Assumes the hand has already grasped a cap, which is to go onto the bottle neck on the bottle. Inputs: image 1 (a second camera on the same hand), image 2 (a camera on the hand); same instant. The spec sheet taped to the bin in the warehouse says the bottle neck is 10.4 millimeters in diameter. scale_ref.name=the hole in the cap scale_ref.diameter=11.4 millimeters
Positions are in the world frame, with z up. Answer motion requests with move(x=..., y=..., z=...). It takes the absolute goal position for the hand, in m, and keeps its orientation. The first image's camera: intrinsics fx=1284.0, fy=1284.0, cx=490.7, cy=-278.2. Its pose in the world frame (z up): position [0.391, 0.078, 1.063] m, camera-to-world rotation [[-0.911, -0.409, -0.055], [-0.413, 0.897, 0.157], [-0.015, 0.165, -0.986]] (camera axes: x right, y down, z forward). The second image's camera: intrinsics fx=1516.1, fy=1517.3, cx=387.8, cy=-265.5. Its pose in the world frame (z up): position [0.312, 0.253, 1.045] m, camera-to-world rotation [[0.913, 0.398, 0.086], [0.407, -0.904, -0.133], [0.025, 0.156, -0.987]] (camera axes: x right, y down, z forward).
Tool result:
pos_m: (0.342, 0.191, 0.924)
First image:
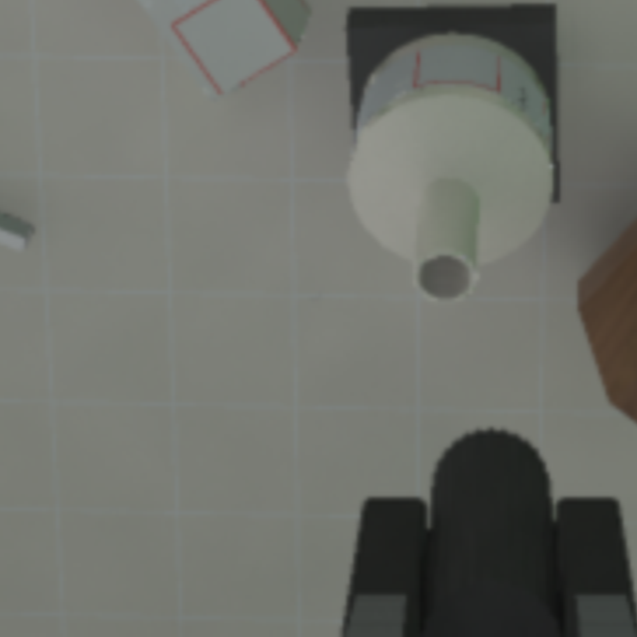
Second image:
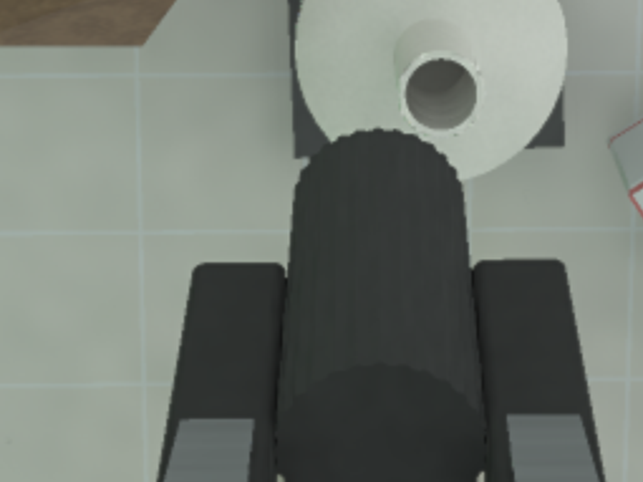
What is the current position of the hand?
(0.342, 0.191, 0.924)
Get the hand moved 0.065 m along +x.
move(x=0.407, y=0.191, z=0.924)
